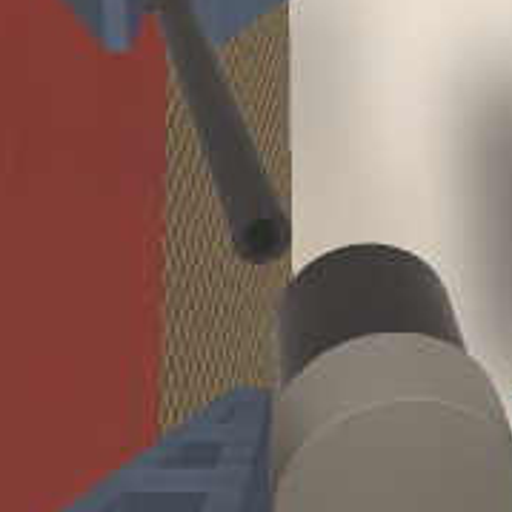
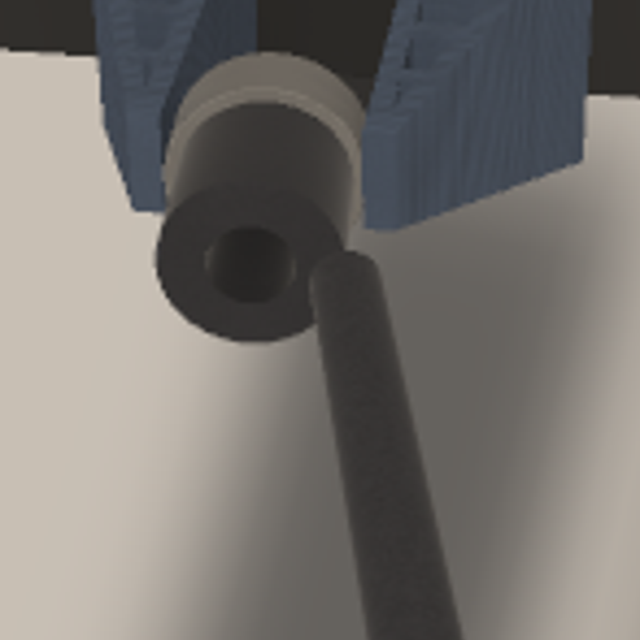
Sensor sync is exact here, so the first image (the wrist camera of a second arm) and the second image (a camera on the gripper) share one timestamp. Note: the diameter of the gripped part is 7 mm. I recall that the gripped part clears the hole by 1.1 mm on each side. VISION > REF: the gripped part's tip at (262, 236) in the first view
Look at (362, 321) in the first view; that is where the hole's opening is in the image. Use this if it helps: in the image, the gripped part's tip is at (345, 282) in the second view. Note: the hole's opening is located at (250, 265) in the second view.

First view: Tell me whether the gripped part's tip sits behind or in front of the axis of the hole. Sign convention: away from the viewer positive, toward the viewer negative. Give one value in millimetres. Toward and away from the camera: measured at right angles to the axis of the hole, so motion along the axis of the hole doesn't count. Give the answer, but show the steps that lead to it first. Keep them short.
The first view: tip at (262, 236), hole at (362, 321)
The second view: tip at (345, 282), hole at (250, 265)
Let g be the gap along the axis, d the offset away from the first view's camera, and s the offset to the right in the first view
s ≈ -9.5 mm
In the first view it looks 11.6 mm out along the axis: 0.54 g - 0.84 d - 0.05 s = 11.6
In the second view it looks 0.1 mm out along the axis: 0.5 g + 0.87 d + 0.06 s = 0.1
Solving: g = 11.5 mm, d = -5.8 mm
Answer: -5.8

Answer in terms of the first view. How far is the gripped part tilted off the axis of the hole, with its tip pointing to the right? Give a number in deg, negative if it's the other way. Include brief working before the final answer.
Tip at (262, 236)
50 mm back along its center line: (201, 78)
If it were straight, that would be at (248, 75)
The difference has a component of 46.7 px to the left
At about 6.72 px/mm, that's 46.7 / 6.72 = 6.9 mm
Its back end leans asin(6.9 / 50) = 8° that way, so its tip points to the right
Answer: 8
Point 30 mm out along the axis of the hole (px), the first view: (336, 194)
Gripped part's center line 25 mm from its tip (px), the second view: (373, 426)
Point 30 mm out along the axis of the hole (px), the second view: (220, 430)
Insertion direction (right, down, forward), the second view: [-0.07, -0.47, 0.88]
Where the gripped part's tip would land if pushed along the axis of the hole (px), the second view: (350, 226)
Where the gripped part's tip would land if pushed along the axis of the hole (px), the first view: (266, 289)

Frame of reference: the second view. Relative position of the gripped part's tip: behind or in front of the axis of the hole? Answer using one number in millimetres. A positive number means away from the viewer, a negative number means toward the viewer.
-6.1

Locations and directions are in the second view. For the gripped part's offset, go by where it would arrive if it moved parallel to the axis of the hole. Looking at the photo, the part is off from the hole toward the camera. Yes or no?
Yes
